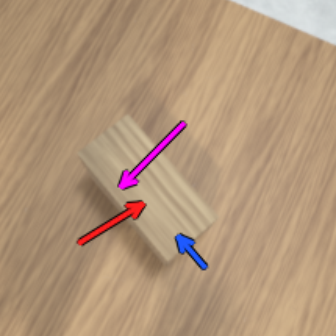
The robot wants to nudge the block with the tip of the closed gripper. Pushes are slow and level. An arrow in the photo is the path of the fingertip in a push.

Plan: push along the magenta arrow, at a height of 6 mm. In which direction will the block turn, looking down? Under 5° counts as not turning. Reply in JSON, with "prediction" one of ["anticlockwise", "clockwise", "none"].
{"prediction": "anticlockwise"}
